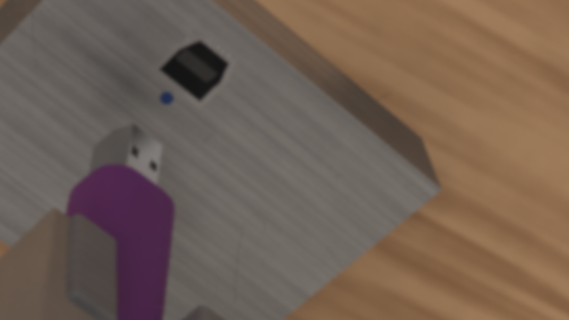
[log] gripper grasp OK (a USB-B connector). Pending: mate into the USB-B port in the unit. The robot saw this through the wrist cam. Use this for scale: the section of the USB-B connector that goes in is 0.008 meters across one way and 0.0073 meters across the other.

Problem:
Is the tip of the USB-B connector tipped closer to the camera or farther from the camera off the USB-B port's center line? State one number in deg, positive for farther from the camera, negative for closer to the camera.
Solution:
-7
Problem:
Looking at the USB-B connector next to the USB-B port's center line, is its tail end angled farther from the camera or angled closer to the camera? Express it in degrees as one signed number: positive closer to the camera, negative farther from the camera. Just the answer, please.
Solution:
-7
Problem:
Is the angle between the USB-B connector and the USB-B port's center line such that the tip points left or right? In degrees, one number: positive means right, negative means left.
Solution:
7
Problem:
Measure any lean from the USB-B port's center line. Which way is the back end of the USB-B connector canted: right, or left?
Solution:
It's canted left.
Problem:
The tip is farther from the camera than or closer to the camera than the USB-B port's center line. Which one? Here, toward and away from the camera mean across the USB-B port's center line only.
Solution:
farther
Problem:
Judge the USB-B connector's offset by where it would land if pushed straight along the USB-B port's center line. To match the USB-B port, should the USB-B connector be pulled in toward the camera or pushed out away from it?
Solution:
Pulled in
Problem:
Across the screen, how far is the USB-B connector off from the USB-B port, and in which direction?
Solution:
10.4 mm to the left
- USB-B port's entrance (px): [196, 68]
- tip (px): [131, 146]
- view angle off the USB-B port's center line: 29°
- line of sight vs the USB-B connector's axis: 40°
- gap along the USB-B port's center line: 7.6 mm
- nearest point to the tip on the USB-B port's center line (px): [200, 94]
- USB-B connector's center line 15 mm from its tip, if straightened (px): [132, 206]
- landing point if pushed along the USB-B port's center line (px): [130, 119]
